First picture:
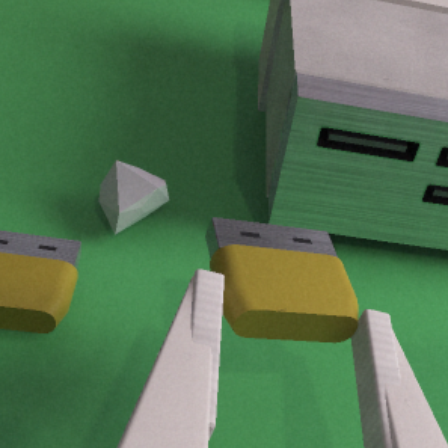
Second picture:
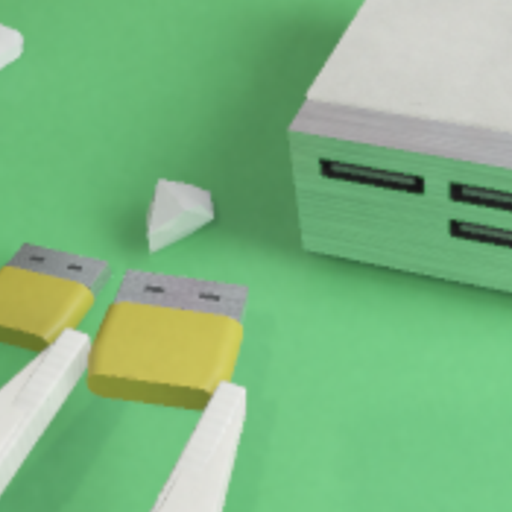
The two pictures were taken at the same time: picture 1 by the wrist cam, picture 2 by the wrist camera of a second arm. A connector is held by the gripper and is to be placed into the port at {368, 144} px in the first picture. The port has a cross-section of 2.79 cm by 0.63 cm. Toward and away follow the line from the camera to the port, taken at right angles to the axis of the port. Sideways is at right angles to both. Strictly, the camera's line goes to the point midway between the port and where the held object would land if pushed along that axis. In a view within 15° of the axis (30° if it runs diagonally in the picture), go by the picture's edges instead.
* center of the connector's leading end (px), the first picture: x=267, y=233
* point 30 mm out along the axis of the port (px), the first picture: x=381, y=211
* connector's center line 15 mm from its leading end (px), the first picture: x=282, y=280
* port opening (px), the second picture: x=371, y=176
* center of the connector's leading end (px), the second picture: x=188, y=285
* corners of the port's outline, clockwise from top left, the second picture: x=319, y=157, x=424, y=176, x=424, y=195, x=321, y=176
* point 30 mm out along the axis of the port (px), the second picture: x=330, y=262
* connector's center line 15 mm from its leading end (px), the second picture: x=169, y=340
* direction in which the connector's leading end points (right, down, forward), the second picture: [0.09, -0.60, 0.80]
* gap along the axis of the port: 45.3 mm
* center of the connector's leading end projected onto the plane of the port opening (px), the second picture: x=268, y=156
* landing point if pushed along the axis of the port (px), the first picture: x=267, y=126
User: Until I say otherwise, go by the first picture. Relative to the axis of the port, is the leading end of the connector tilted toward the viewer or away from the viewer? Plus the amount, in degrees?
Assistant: 4 deg toward
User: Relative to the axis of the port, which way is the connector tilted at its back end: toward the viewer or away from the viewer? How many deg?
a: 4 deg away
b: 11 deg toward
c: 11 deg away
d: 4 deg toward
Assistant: a
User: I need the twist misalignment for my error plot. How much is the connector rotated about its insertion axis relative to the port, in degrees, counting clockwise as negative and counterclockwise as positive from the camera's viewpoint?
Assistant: -8°
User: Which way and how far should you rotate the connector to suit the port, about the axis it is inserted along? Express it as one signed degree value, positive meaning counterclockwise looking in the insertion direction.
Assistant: +8°
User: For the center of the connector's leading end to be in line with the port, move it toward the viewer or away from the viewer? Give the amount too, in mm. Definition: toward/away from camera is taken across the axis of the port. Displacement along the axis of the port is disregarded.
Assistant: 9.0 mm away
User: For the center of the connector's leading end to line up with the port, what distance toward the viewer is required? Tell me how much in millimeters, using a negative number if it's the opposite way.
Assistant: -9.0
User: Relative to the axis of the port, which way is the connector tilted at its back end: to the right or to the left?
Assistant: right
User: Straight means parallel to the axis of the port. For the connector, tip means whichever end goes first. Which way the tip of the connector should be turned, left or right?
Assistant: It should be turned to the right.
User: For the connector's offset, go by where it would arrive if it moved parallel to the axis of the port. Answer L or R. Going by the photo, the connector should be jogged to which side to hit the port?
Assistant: R
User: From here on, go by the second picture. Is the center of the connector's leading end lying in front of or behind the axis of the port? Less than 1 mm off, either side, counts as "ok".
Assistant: behind
